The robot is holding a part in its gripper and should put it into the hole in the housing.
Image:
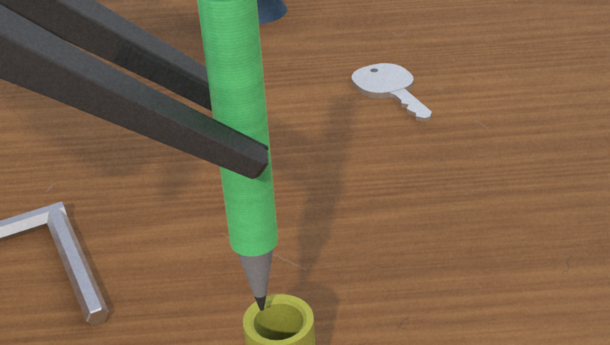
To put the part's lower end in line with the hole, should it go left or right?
Right

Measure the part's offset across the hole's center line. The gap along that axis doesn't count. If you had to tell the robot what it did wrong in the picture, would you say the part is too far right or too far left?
I'd say it's too far left.

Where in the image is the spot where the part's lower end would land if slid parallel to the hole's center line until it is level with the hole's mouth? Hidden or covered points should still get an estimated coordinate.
x=263, y=320

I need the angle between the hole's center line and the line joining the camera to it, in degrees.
45°

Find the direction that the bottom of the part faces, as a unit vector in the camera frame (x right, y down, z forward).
[0.05, 0.81, 0.58]

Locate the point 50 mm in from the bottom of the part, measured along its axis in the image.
x=243, y=142

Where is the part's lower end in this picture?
x=261, y=309

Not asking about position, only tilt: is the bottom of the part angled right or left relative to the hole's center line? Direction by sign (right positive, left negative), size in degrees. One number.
0

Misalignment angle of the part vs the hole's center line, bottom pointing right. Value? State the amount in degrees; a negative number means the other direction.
0

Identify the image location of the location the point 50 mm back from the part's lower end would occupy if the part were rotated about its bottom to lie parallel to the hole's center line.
x=243, y=142

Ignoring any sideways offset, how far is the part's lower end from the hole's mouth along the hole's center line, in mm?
4 mm

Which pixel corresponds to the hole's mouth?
x=278, y=319
